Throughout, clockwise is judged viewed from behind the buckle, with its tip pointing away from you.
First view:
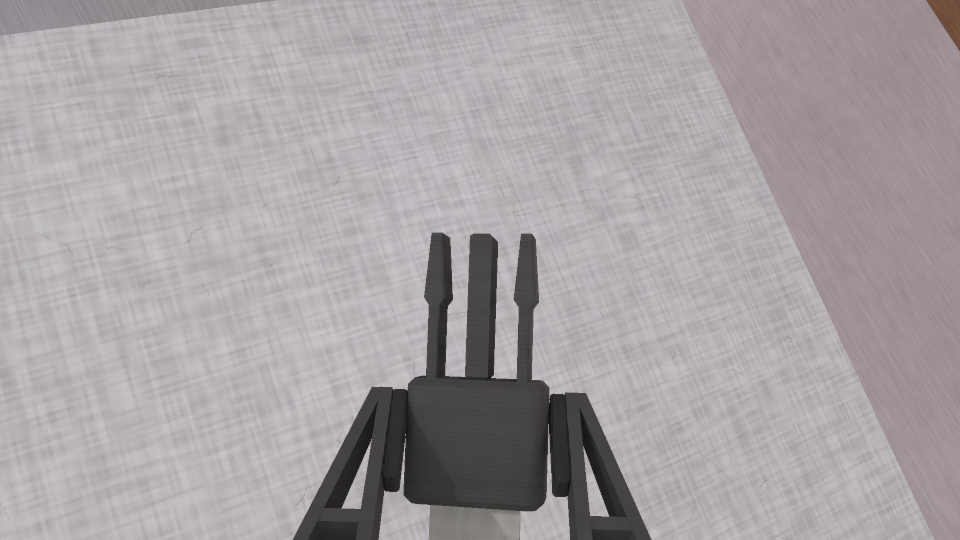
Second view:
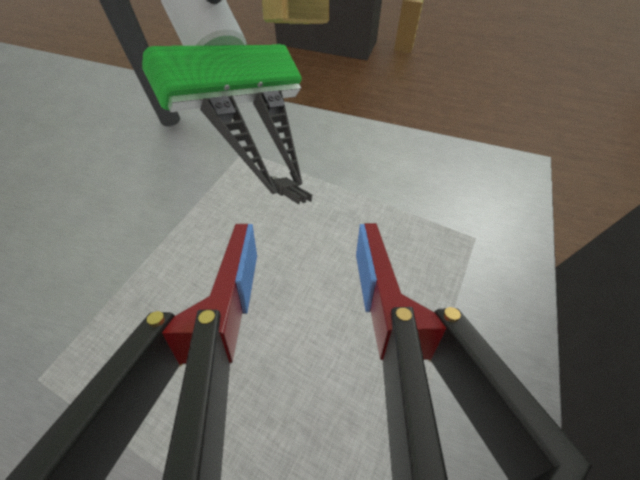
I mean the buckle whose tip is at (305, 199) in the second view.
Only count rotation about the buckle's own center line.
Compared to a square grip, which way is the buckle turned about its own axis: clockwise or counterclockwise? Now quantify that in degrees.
counterclockwise, 8.6°

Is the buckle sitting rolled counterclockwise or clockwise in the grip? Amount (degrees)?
counterclockwise, 8.6°
